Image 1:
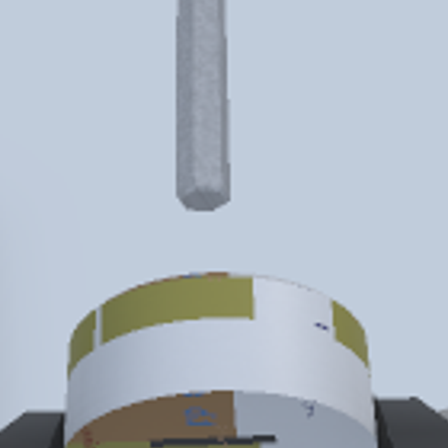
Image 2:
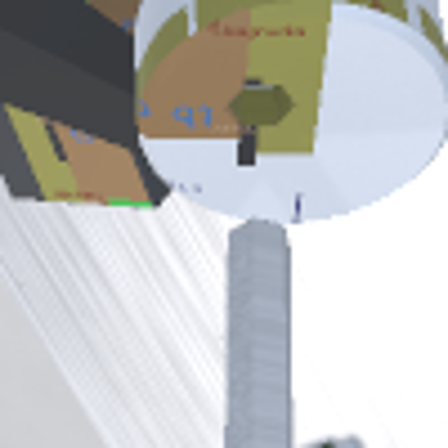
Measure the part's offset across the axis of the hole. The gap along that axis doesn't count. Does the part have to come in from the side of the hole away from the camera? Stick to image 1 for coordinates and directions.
No

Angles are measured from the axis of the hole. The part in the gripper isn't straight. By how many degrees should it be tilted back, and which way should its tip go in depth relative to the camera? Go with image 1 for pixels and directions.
4°, tip toward the camera

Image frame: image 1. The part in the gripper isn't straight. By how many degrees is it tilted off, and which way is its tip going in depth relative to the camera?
4°, tip away from the camera

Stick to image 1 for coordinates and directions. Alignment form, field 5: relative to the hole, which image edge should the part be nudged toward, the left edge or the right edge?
Left edge

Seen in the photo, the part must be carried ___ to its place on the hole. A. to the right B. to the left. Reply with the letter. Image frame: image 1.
B
